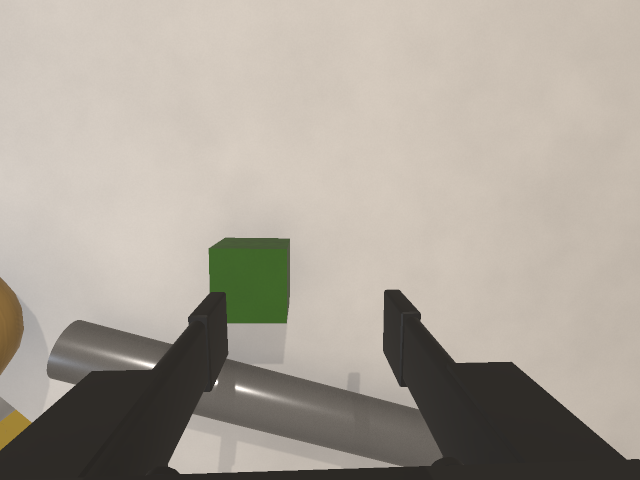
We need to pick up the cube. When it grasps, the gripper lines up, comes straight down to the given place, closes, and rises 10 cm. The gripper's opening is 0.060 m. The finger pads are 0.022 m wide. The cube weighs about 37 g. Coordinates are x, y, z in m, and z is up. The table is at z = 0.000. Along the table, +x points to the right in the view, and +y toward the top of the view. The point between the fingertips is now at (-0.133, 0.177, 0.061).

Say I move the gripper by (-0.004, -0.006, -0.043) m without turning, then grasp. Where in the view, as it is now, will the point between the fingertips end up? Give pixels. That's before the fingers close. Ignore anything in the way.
(296, 303)

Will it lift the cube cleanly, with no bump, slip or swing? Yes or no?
No
